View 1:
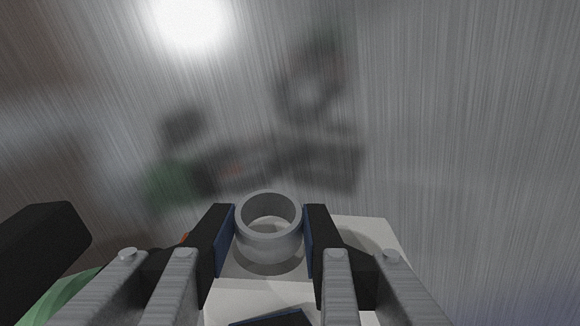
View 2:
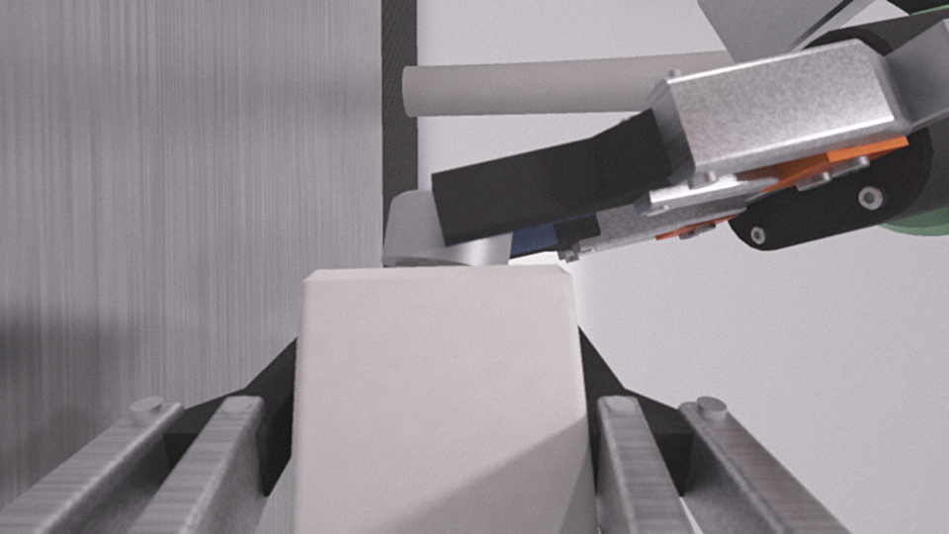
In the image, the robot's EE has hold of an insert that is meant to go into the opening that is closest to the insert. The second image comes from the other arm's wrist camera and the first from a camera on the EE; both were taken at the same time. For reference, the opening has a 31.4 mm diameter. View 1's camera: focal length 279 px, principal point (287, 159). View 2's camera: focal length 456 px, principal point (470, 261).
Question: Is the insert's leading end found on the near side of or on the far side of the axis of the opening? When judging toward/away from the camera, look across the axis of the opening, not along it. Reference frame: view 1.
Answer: far side
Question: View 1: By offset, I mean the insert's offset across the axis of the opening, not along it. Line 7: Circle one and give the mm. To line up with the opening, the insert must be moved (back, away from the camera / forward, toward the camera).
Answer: Forward, toward the camera, 2.6 mm
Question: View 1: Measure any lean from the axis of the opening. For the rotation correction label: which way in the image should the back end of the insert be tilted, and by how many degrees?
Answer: Right, 4.4°
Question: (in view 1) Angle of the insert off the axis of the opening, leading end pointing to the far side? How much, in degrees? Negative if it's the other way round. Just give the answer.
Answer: 10.3
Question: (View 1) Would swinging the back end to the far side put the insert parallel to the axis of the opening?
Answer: yes
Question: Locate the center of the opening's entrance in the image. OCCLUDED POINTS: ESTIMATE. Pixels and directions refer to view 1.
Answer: (268, 246)
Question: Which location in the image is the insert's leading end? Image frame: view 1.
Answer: (269, 235)
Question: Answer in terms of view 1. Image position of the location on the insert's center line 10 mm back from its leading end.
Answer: (268, 219)
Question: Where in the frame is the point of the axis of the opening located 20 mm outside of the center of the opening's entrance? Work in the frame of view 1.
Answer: (271, 208)
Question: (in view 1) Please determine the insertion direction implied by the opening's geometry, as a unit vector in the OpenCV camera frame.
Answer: [-0.09, 0.90, 0.43]
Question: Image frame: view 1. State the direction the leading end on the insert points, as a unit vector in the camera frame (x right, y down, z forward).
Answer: [-0.01, 0.81, 0.59]
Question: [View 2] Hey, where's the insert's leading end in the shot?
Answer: (444, 271)
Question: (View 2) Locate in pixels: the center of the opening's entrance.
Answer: (455, 288)
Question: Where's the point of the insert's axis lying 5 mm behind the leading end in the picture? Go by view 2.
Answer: (447, 250)
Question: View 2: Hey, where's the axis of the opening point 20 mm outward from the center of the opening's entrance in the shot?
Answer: (452, 205)
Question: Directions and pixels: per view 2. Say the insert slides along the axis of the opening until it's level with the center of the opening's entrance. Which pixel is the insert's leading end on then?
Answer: (444, 289)
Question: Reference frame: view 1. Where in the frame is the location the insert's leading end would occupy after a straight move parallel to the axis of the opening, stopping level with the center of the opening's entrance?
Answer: (268, 242)
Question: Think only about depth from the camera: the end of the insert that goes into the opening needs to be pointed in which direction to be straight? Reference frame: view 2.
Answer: Toward the camera
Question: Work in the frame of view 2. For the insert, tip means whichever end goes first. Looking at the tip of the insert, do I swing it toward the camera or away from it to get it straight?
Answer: Toward
